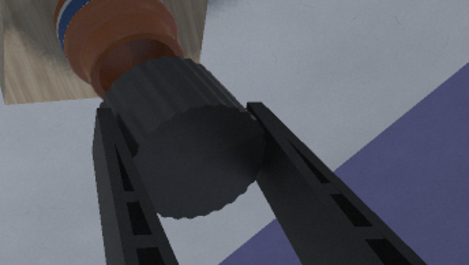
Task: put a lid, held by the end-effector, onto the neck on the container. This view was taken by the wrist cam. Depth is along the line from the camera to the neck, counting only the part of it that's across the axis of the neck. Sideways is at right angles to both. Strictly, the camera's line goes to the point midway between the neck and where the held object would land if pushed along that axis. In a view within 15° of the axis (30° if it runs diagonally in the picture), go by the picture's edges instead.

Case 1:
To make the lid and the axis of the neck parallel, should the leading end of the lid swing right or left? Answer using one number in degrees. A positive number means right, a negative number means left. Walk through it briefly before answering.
Leading end at (158, 110)
10 mm back along its center line: (178, 136)
If it were straight, that would be at (174, 138)
The difference has a component of 3.9 px right
At about 4.15 px/mm, that's 3.9 / 4.15 = 0.9 mm
Its rear end leans asin(0.9 / 10) = 5° that way, so its leading end points left
=> 5

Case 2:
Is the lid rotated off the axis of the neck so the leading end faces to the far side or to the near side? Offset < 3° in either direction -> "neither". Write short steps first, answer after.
Leading end at (158, 110)
10 mm back along its center line: (178, 136)
If it were straight, that would be at (174, 138)
The difference has a component of 0.5 px to the near side
At about 3.04 px/mm, that's 0.5 / 3.04 = 0.2 mm
Its rear end leans asin(0.2 / 10) = 1° that way, so its leading end points to the far side
=> neither

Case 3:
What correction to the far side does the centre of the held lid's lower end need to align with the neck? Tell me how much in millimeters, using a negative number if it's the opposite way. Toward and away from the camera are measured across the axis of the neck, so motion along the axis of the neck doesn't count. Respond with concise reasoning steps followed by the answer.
Leading end at (158, 110), neck at (138, 71)
Gap along the axis ≈ 17.1 mm
Pushed straight on, it lands at (134, 69)
Its miss has a component of 4.0 px to the near side
Scale that way ≈ 2.75 px/mm
Offset = 4.0 / 2.75 = 1.5 mm
=> 1.5

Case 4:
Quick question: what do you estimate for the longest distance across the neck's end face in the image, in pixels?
94 px

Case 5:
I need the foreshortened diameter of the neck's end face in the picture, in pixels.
72 px

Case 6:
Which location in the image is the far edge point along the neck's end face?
(156, 101)

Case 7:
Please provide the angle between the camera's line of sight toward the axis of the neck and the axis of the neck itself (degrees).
43°

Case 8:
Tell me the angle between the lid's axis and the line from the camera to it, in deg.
46°
